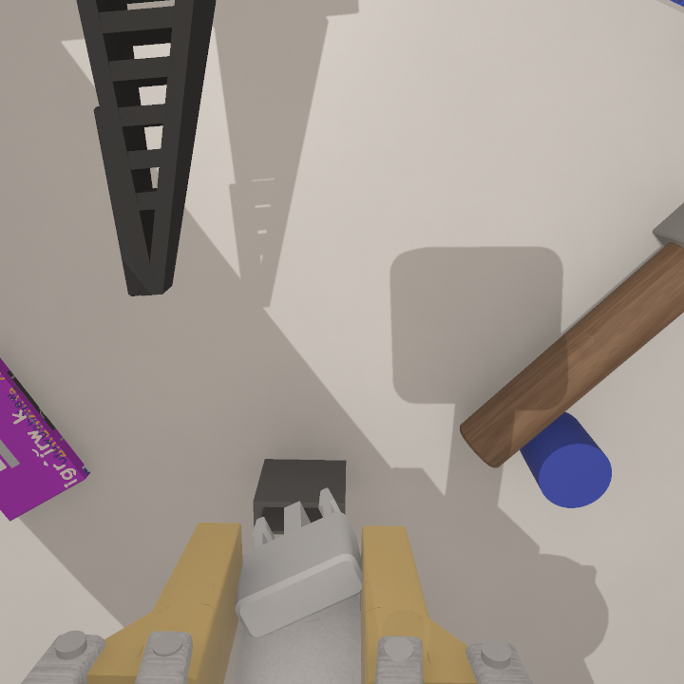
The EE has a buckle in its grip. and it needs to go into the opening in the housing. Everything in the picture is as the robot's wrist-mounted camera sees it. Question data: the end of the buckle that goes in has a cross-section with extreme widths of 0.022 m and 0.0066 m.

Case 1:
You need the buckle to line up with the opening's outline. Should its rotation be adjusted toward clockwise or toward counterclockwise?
It should be adjusted toward clockwise.
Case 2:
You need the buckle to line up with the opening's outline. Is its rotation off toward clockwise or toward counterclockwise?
It's off toward counterclockwise.
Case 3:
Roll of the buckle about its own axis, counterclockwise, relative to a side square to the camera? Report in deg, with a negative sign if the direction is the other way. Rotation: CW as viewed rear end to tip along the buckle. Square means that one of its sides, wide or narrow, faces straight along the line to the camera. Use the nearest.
22.2
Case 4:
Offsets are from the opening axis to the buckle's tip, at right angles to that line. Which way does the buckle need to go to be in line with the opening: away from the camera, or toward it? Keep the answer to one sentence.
It needs to go away from the camera.
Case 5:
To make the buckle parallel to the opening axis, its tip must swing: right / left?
right
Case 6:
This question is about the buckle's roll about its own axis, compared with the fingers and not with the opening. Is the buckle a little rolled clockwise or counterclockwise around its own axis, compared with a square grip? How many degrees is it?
24.6° counterclockwise
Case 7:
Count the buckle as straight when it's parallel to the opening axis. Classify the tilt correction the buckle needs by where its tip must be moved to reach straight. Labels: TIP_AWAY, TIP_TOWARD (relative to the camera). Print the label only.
TIP_TOWARD
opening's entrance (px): [299, 519]
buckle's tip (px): [297, 514]
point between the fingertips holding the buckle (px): [301, 563]
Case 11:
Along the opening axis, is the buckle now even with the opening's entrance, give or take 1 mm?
no
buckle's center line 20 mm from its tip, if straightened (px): [290, 565]
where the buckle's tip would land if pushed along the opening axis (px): [302, 481]
